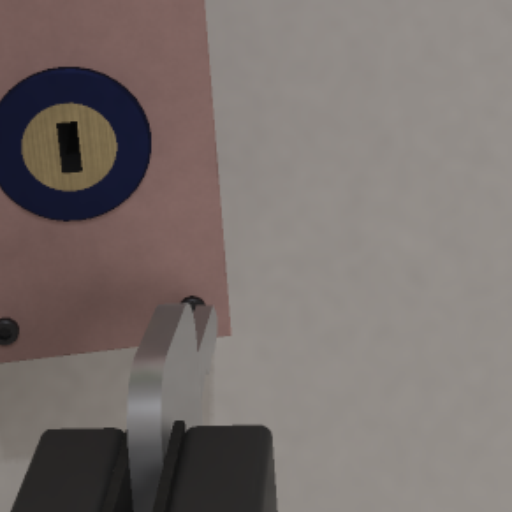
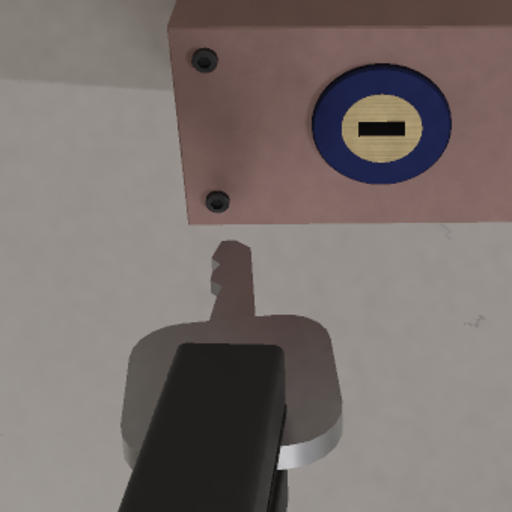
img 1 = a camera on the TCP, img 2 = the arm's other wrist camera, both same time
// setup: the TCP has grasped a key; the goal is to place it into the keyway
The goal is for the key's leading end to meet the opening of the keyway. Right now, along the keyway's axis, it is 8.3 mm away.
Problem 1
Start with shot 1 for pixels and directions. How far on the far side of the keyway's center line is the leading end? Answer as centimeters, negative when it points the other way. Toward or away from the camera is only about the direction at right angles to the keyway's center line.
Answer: 2.3

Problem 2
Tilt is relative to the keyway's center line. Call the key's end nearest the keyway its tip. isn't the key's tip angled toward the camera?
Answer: no

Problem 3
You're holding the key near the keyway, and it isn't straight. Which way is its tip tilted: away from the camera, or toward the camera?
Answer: away

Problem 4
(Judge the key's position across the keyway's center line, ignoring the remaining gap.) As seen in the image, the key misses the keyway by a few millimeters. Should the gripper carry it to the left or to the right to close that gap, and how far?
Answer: To the left, 19 mm

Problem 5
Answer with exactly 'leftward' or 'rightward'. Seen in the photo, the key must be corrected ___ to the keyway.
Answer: leftward

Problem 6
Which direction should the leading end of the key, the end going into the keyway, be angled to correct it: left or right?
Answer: left
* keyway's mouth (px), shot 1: (69, 147)
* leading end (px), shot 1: (208, 321)
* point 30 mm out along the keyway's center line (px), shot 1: (54, 237)
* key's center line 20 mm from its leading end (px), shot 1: (190, 382)
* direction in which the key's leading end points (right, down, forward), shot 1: [0.02, -0.15, 0.99]
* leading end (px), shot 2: (228, 246)
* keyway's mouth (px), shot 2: (381, 128)
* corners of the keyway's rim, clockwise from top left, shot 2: (358, 121), (405, 121), (405, 136), (358, 136)
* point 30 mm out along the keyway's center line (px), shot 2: (387, 249)
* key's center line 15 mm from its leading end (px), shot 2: (230, 297)
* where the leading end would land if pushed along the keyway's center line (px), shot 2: (234, 215)
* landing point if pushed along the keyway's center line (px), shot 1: (205, 294)
